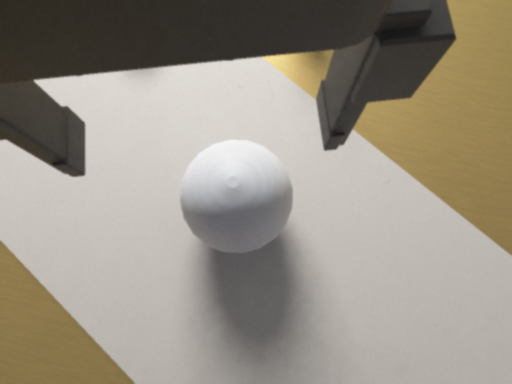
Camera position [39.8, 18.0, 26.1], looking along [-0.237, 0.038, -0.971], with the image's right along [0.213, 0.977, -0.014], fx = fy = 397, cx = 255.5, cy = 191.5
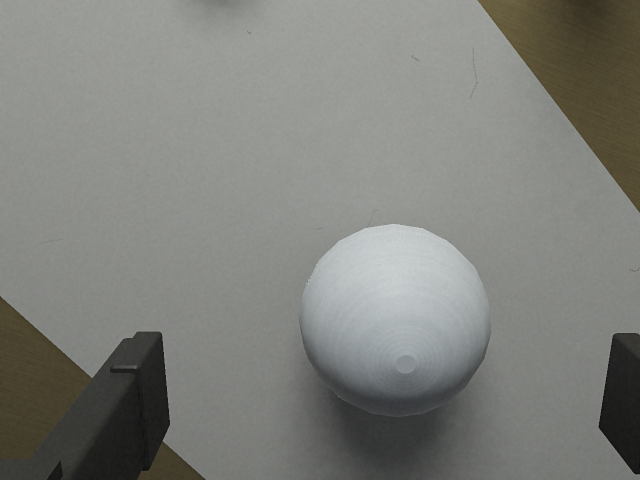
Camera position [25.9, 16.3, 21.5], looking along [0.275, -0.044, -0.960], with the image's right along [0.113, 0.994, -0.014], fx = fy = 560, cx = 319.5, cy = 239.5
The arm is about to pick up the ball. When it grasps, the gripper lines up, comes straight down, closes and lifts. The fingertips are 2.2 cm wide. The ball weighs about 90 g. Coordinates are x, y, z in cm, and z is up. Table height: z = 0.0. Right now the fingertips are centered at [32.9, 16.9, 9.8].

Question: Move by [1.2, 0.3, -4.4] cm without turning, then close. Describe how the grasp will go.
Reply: It slips out of the fingers as they lift.

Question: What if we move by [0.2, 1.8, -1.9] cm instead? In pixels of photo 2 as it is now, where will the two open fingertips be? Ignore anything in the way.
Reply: [253, 344] and [638, 345]
